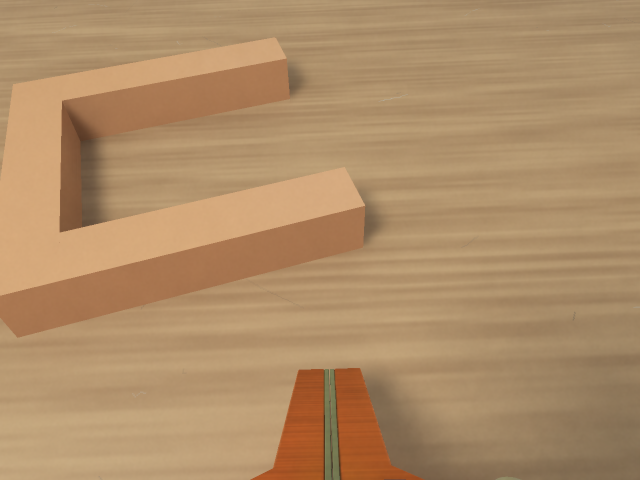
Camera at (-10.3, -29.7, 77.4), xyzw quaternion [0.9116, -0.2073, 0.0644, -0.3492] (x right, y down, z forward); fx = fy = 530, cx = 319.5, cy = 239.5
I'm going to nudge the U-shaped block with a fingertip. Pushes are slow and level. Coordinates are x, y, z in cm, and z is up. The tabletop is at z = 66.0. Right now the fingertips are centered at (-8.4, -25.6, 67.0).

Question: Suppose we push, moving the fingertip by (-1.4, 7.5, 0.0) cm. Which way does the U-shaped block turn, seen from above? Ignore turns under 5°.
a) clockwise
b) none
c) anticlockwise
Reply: b

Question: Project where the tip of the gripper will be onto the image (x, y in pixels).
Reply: (172, 201)

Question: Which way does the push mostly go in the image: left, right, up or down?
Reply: up

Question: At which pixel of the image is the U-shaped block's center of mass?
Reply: (140, 164)

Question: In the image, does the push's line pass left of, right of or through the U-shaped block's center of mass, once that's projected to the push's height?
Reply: Through it

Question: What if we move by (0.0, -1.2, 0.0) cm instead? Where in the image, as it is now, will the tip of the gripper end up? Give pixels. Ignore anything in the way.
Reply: (357, 466)

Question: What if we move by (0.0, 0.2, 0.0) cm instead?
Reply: (326, 403)
